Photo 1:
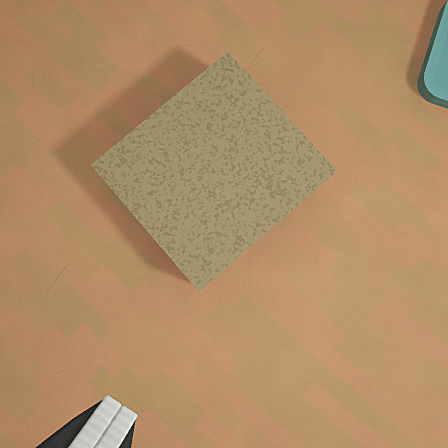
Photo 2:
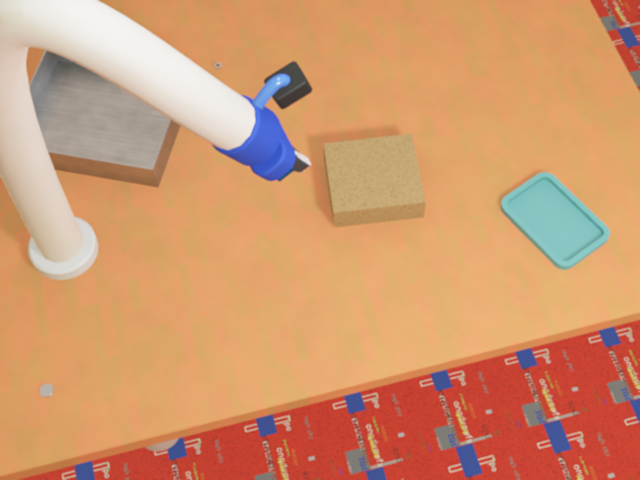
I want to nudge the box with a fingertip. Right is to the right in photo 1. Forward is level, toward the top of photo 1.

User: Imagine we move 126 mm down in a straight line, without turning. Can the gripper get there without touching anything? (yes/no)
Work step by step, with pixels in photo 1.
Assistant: Path of the gripper's tip: (113, 419) to (167, 342)
Height above the table: 174 mm to 47 mm
Nothing is in the way.
Answer: yes
